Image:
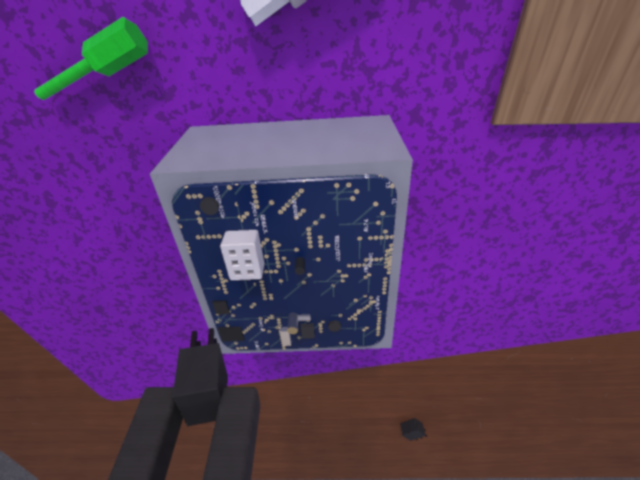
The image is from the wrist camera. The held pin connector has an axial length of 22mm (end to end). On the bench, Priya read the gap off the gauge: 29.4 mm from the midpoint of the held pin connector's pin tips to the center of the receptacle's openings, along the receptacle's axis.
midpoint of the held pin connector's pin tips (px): [206, 341]
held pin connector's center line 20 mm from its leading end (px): [202, 401]
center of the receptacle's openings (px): [241, 263]

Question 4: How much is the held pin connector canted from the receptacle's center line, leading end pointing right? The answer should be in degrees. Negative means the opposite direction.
-11

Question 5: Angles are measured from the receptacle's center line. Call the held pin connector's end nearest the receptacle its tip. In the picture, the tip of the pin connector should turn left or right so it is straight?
right
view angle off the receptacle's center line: 43°

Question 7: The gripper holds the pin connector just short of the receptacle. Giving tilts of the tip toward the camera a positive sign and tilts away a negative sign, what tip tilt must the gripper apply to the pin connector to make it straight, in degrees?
+4°

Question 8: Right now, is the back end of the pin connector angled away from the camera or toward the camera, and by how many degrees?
Toward the camera, 4 degrees
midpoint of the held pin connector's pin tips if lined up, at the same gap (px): [224, 326]
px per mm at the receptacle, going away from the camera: 2.0

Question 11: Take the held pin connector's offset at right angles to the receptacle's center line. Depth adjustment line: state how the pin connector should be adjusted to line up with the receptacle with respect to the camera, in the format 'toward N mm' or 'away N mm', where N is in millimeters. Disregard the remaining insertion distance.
toward 9.3 mm
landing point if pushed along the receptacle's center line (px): [225, 277]
